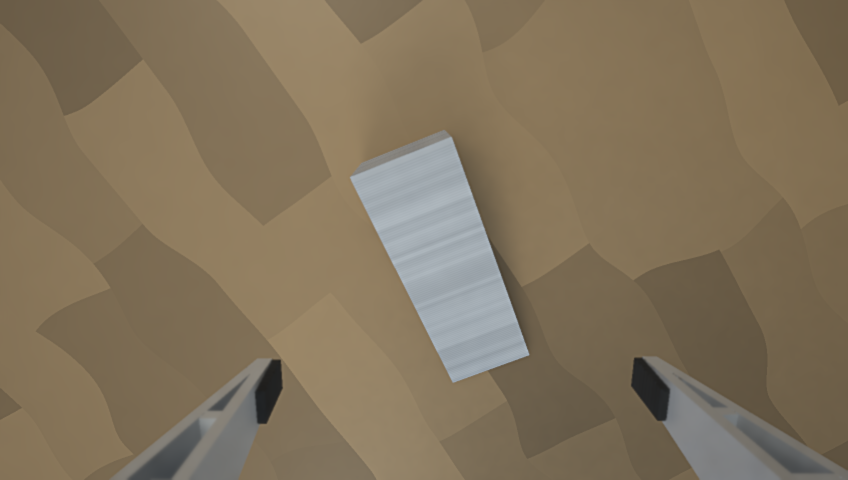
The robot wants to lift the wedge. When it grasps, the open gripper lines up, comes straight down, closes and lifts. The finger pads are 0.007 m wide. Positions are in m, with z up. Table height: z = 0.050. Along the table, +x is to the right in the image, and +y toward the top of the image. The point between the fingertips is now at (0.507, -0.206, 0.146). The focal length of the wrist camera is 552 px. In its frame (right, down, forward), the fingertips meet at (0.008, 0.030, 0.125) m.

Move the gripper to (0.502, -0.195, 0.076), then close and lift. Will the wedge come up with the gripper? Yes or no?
No

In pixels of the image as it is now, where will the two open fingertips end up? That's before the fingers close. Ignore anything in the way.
(313, 245) and (542, 244)

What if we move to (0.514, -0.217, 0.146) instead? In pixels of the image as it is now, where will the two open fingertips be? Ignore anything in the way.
(313, 417) and (655, 414)

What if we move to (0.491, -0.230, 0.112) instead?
(259, 392) and (525, 391)
